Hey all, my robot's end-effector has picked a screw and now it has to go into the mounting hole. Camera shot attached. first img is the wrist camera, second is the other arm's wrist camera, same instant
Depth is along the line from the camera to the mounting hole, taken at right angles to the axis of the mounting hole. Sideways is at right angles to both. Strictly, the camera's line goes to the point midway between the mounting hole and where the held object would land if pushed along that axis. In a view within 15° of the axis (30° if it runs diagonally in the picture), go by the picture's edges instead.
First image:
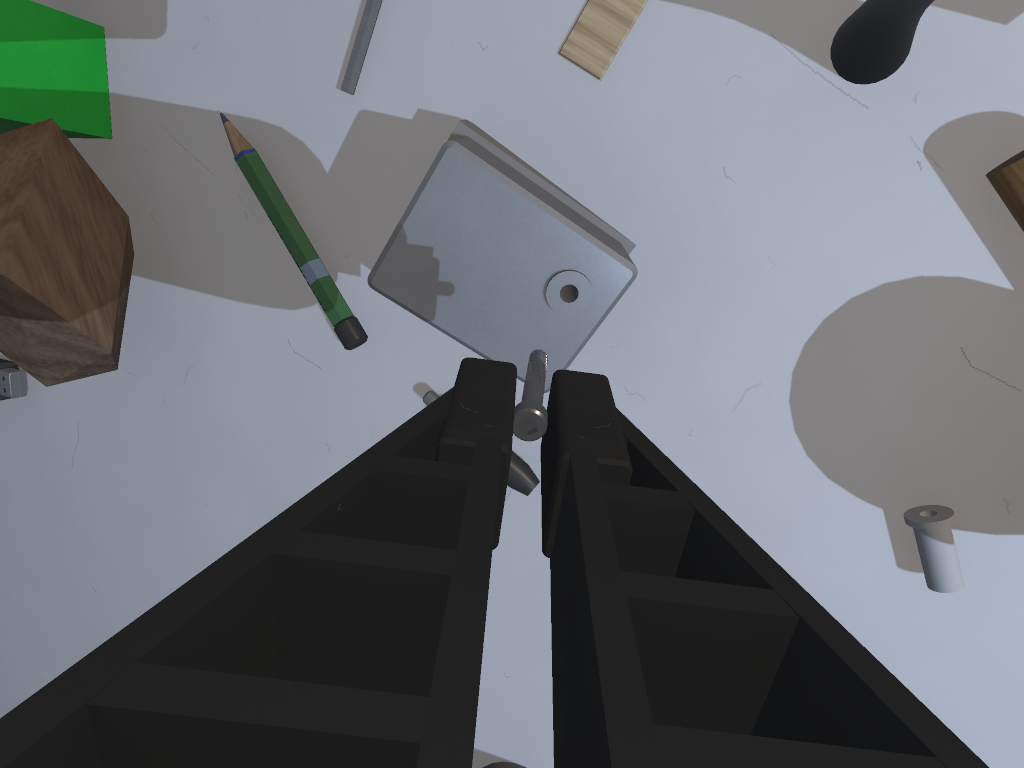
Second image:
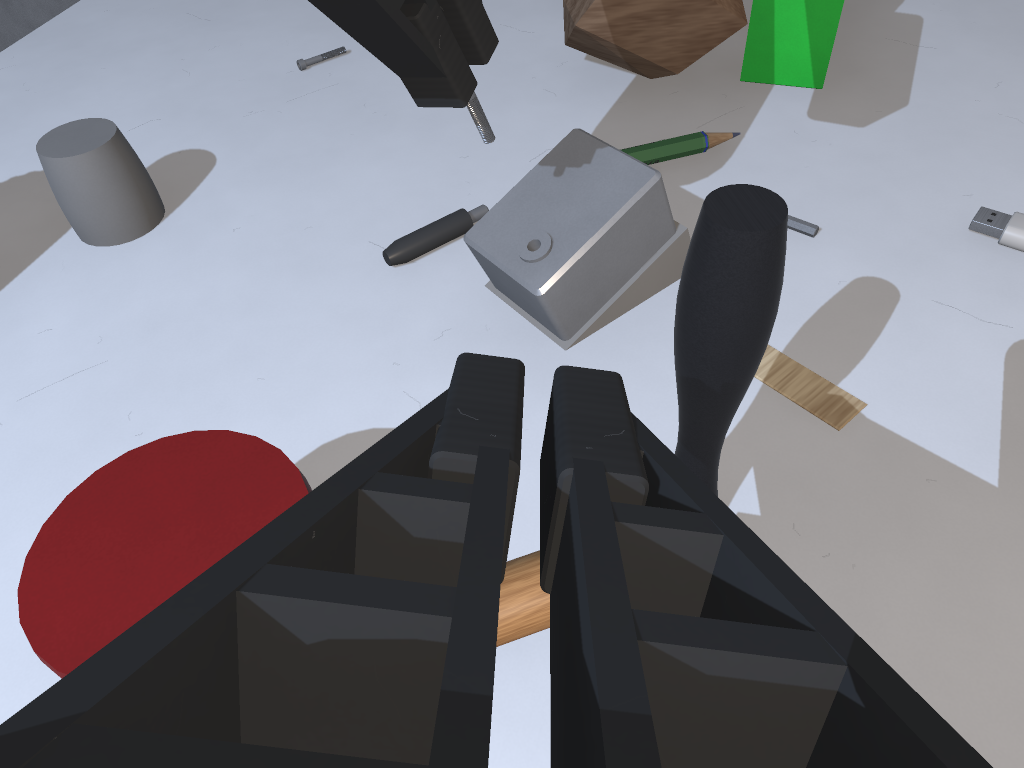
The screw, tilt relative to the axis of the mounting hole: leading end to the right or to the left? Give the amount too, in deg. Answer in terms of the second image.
Left, 2 degrees
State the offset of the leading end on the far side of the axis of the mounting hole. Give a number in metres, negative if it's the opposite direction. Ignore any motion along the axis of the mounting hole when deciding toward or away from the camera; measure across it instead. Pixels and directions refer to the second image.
0.0081
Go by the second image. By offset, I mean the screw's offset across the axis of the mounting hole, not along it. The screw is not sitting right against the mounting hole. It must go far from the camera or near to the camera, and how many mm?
Near to the camera, by 8.1 mm.
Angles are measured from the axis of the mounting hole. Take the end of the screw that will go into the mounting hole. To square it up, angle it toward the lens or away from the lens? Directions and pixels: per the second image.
Away from the lens
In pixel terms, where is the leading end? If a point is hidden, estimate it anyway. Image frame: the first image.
(538, 357)
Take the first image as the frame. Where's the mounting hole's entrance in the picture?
(569, 293)
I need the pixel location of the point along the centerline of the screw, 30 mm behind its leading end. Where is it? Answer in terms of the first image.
(529, 422)
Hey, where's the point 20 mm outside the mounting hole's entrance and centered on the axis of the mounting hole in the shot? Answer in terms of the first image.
(573, 316)
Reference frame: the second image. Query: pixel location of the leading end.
(489, 139)
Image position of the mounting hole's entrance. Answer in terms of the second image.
(534, 245)
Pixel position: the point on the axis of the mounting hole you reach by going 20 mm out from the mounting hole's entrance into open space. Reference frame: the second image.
(514, 208)
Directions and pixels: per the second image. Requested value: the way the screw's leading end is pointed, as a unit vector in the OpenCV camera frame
[0.33, 0.50, 0.80]
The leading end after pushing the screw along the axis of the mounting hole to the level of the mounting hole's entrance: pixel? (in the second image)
(534, 225)
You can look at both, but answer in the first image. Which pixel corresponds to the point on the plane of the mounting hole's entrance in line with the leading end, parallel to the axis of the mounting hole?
(537, 300)
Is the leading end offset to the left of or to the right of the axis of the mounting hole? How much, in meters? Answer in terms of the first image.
Left, 0.0087 m
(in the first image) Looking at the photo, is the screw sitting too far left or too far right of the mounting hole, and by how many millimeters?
Too far left, 8.7 mm
